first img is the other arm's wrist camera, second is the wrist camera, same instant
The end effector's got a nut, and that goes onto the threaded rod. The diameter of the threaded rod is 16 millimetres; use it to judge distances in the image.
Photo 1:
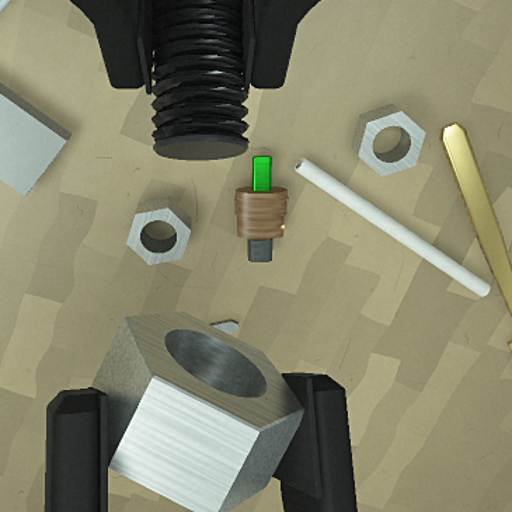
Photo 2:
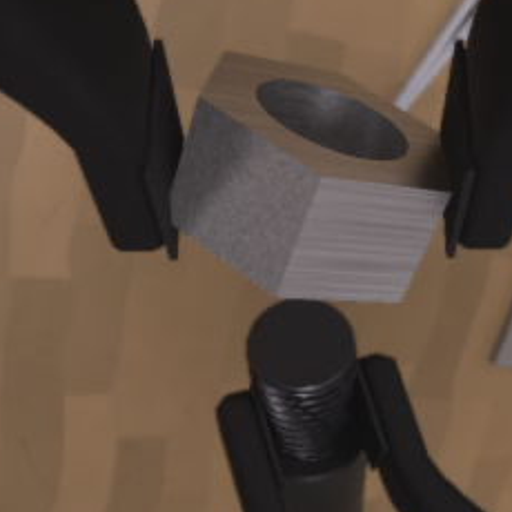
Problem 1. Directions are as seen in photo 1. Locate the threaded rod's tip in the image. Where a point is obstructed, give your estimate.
(200, 151)
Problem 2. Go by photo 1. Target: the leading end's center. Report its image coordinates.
(216, 361)
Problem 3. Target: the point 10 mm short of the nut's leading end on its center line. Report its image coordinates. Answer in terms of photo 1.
(186, 419)
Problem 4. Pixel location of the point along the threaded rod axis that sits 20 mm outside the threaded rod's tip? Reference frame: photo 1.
(203, 277)
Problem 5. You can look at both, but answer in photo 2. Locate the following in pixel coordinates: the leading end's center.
(291, 231)
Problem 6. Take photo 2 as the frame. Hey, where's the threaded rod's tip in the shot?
(301, 341)
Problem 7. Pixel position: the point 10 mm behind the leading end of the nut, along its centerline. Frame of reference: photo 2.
(321, 150)
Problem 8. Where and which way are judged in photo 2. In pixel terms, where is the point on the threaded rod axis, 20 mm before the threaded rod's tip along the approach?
(297, 259)
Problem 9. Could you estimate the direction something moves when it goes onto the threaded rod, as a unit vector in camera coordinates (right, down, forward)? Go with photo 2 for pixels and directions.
[-0.02, 0.47, 0.88]
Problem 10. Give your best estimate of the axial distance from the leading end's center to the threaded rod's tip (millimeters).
32.0 mm
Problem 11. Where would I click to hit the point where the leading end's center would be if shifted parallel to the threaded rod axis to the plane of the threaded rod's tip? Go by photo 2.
(299, 371)
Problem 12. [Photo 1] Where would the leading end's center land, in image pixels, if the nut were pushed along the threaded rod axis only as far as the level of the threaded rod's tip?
(211, 145)
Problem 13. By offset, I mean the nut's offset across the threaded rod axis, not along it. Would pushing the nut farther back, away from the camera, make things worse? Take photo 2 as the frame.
No
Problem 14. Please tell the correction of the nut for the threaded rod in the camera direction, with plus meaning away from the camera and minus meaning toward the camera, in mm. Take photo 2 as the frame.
+4.7 mm
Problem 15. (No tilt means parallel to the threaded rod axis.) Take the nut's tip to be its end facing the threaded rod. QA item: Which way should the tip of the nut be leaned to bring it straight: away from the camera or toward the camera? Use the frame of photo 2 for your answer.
The tip should be leaned 25° away from the camera.
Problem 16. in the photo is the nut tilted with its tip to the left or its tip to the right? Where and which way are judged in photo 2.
left
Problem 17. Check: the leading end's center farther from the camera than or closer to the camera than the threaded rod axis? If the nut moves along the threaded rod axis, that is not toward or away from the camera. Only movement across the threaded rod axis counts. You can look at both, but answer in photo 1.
closer
